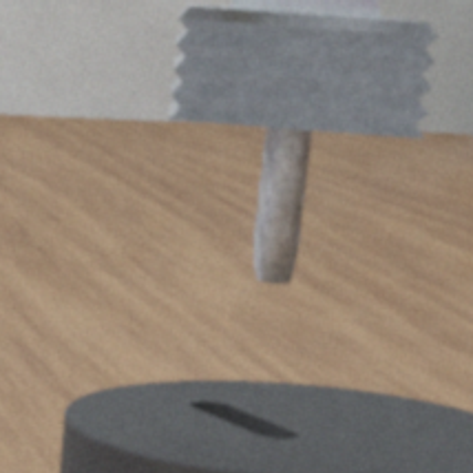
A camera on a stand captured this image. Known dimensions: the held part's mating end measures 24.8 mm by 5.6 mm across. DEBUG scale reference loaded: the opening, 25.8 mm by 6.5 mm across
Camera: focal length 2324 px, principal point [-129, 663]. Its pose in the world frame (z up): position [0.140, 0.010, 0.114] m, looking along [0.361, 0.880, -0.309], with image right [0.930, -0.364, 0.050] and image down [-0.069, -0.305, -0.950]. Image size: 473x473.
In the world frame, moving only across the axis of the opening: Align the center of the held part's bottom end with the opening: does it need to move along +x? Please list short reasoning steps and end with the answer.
Move right ≈ -2.1 mm, along [0.85, -0.52, 0.00]
Move farther from the camera ≈ 0.8 mm, along [0.52, 0.85, 0.00]
x: -2.1 × 0.85 + 0.8 × 0.52 = -1.4 mm
Answer: no
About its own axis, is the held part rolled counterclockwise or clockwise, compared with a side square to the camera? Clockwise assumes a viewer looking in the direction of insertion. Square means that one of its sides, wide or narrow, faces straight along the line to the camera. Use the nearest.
counterclockwise
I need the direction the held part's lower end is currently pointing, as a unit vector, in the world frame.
[-0.02, -0.01, -1.00]
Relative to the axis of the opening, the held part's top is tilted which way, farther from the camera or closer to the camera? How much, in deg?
farther, 1 deg
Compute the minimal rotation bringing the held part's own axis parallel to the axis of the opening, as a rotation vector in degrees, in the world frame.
[1, -1, 0]
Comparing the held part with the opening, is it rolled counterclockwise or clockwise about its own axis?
clockwise
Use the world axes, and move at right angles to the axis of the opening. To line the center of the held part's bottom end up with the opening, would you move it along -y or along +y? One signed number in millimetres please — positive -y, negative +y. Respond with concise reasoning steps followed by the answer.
Move right ≈ -2.1 mm, along [0.85, -0.52, 0.00]
Move farther from the camera ≈ 0.8 mm, along [0.52, 0.85, 0.00]
y: -2.1 × -0.52 + 0.8 × 0.85 = 1.8 mm
Answer: -1.8
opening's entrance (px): [242, 419]
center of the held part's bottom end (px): [271, 274]
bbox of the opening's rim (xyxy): [182, 401, 307, 439]
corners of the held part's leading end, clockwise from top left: [253, 265], [285, 268], [291, 284], [258, 282]
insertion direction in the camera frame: [-0.05, 0.95, 0.31]
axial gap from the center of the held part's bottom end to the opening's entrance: 21.8 mm
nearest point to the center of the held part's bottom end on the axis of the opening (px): [257, 273]
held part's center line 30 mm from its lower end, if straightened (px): [293, 62]
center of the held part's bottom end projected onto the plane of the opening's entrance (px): [256, 421]
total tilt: 1 deg
